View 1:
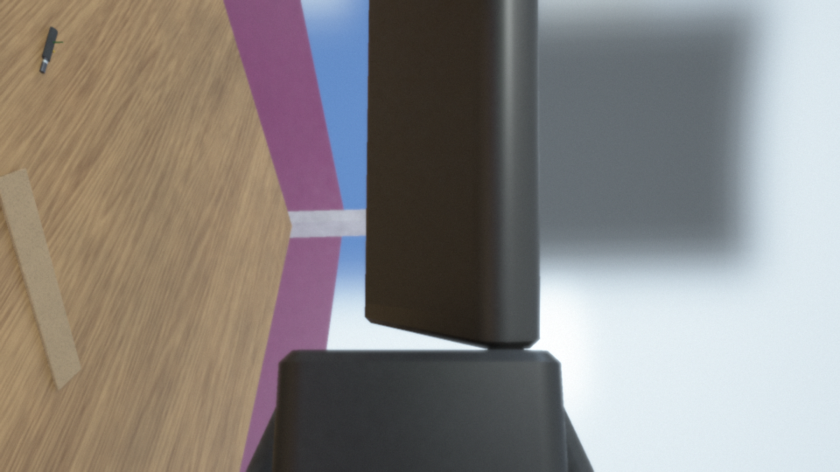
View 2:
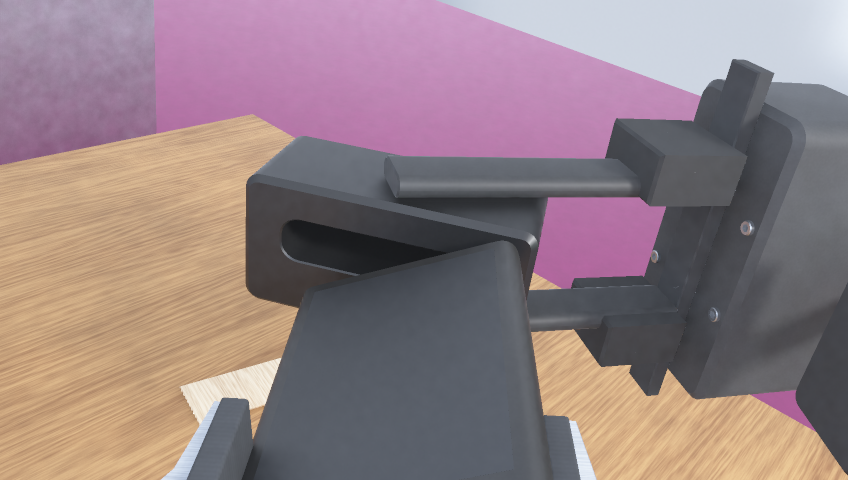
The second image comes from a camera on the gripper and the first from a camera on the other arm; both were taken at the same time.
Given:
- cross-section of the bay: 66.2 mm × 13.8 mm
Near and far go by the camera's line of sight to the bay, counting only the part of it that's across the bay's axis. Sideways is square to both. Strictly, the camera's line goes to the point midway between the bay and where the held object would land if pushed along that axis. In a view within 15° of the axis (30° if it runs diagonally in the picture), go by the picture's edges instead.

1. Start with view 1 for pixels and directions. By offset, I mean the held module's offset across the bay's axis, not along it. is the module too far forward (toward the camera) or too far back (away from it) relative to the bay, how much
too far forward, 9 mm

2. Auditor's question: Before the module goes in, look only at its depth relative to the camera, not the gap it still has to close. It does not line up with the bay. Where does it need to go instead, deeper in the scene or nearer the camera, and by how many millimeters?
Deeper in the scene, 9 mm

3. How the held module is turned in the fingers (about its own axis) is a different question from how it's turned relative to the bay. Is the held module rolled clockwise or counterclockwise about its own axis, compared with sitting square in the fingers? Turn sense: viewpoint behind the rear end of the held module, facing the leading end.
Counterclockwise

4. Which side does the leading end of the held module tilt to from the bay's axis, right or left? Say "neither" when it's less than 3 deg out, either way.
neither

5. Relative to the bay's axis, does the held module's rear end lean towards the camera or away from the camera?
Towards

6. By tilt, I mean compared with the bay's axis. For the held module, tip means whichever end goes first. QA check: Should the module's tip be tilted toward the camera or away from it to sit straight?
The tip should be tilted 11° toward the camera.

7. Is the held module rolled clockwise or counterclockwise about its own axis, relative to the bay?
Counterclockwise
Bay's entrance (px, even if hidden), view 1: (435, 362)
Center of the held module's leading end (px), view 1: (434, 332)
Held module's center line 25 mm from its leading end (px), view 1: (435, 212)
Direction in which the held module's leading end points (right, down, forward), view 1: [-0.01, 1.00, -0.07]
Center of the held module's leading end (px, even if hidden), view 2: (409, 278)
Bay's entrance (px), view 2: (386, 261)
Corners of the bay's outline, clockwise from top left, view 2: (281, 217), (499, 265), (491, 306), (280, 257)
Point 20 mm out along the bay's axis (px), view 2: (365, 296)
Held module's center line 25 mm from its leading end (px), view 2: (403, 329)
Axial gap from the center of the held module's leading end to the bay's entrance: 6 mm
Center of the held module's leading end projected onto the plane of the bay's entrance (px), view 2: (414, 269)
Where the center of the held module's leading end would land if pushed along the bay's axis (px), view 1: (434, 360)
